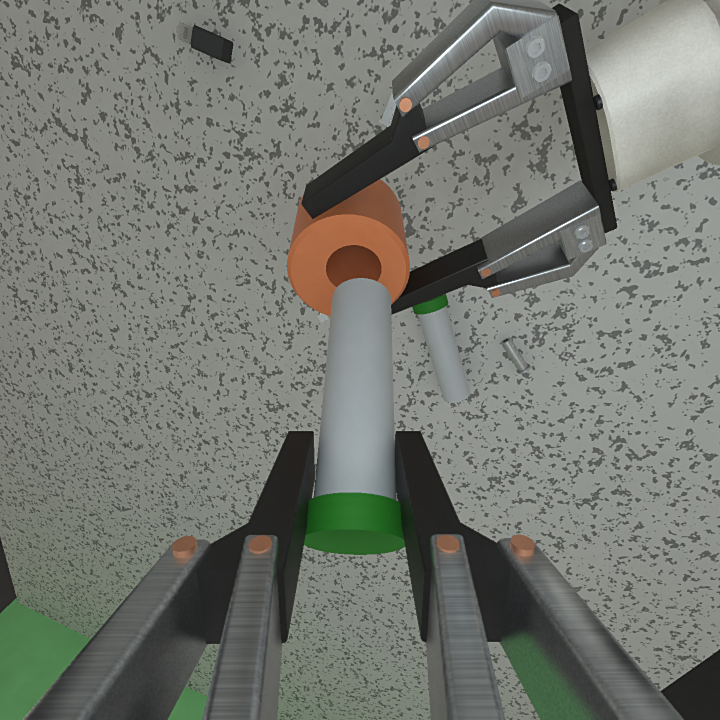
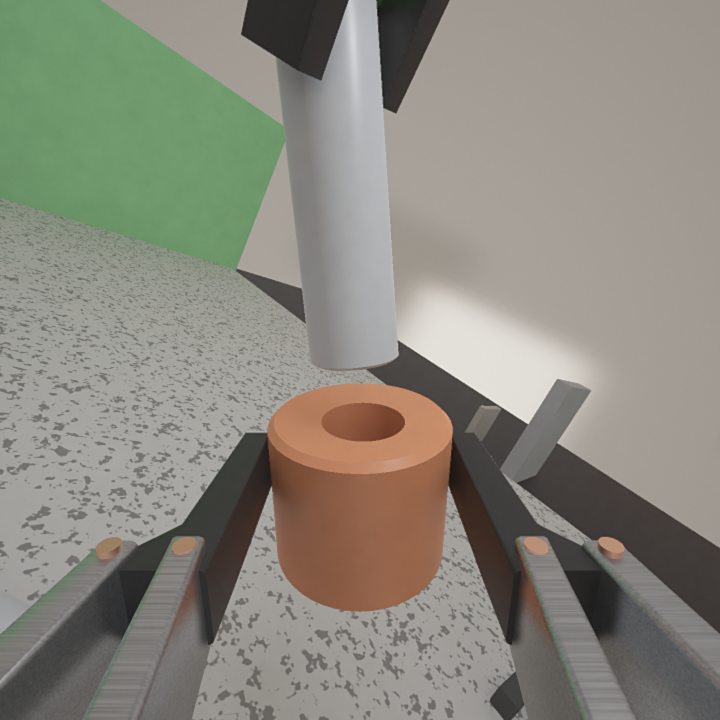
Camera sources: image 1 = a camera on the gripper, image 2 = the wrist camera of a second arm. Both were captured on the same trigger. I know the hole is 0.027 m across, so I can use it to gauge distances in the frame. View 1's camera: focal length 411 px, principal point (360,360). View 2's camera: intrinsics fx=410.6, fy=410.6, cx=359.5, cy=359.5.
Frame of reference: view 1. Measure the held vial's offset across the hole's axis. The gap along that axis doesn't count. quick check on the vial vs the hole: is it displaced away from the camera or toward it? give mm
away from the camera, 0.8 mm
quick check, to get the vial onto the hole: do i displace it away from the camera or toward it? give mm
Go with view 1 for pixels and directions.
toward the camera, 0.8 mm
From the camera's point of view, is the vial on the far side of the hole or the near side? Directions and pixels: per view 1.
The far side
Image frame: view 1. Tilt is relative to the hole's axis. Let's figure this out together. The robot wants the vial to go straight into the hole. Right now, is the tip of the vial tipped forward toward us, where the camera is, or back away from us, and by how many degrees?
Forward toward us, 7 degrees.
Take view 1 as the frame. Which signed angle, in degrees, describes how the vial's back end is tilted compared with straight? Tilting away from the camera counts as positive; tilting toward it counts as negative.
+7°
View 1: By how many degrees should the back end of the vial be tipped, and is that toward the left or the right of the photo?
2°, toward the right.
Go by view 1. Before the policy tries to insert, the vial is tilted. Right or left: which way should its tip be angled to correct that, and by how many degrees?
Left, 2 degrees
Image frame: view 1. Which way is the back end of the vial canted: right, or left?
It's canted left.
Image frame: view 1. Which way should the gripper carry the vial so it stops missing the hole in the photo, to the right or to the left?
It should carry it to the left.
